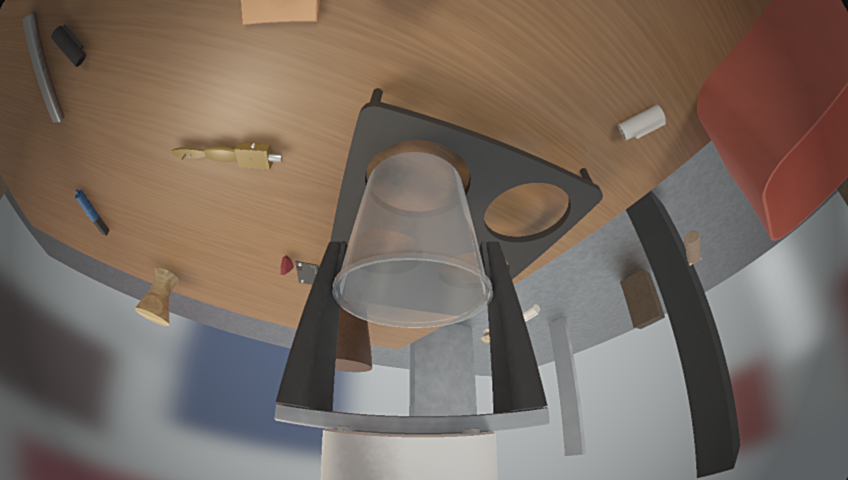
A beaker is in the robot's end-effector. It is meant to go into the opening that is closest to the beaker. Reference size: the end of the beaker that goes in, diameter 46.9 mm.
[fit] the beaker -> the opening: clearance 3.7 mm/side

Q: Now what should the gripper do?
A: It's lined up and straight, so push it straight in.
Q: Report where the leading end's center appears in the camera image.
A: (414, 189)
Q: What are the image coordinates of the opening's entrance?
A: (417, 183)
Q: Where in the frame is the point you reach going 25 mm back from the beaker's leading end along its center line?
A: (413, 228)
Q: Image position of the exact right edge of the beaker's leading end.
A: (461, 190)
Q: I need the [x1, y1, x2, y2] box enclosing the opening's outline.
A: [365, 140, 470, 217]
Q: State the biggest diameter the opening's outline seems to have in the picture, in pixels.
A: 106
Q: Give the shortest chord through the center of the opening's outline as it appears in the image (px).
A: 77
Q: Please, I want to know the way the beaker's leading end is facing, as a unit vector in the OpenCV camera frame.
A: [0.00, -0.81, 0.58]
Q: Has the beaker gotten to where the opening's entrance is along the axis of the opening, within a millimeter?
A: No
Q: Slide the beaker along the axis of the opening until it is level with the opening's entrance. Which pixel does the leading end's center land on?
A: (415, 182)
